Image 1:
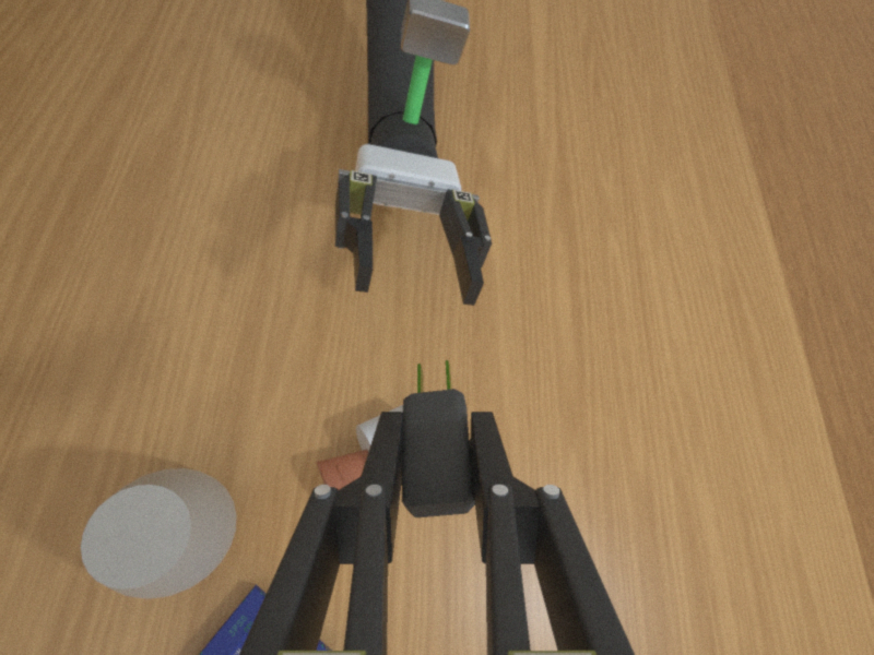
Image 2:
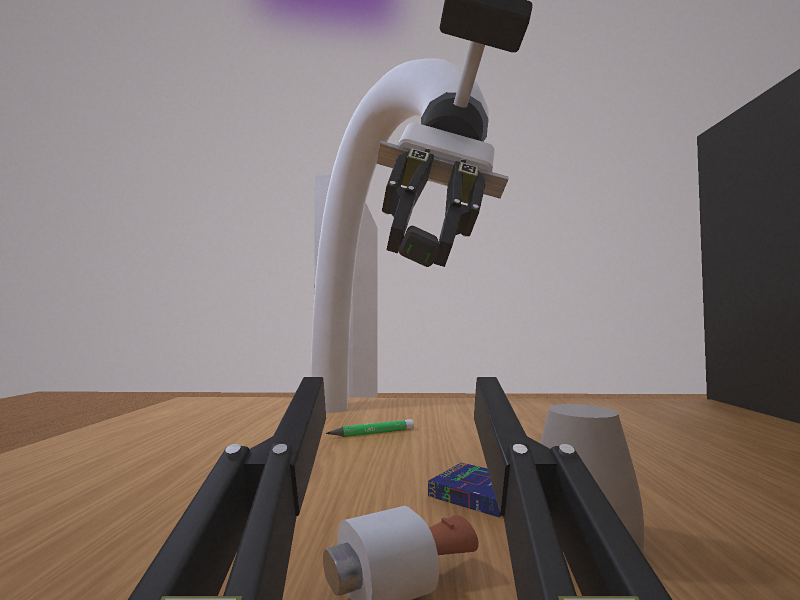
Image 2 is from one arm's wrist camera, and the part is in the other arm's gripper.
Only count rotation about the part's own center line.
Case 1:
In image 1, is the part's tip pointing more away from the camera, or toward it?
away
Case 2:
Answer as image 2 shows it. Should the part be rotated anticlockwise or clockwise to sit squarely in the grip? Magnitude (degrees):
anticlockwise, 9 degrees
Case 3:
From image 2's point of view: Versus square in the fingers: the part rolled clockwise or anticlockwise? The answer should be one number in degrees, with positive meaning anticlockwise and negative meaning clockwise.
-9
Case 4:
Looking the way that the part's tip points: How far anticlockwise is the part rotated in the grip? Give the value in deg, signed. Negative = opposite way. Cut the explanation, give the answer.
9
